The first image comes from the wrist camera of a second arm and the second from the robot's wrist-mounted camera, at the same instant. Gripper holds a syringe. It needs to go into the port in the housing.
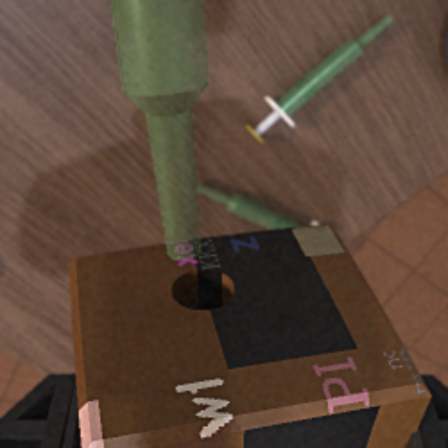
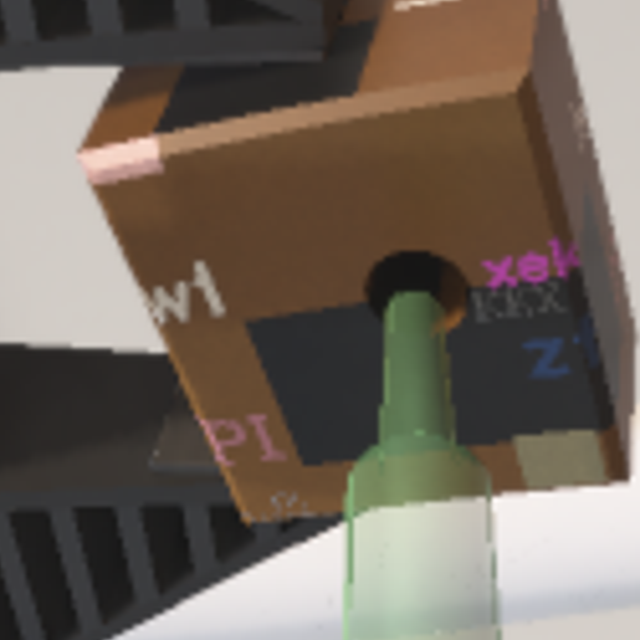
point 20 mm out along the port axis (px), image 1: (198, 155)
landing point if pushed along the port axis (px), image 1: (186, 286)
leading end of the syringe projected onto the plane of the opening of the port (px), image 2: (423, 271)

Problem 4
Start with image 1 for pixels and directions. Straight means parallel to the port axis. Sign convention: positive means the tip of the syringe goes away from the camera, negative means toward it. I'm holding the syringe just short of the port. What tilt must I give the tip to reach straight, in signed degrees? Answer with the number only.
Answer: 8

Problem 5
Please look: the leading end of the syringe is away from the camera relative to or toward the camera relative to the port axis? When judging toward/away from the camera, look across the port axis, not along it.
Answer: away
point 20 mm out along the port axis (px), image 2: (385, 456)
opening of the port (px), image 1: (202, 289)
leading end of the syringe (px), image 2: (415, 313)
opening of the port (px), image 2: (418, 293)
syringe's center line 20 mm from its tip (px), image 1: (167, 100)
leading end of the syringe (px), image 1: (184, 252)
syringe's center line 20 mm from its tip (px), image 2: (418, 474)

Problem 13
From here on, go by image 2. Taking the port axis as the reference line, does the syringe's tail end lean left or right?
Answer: right
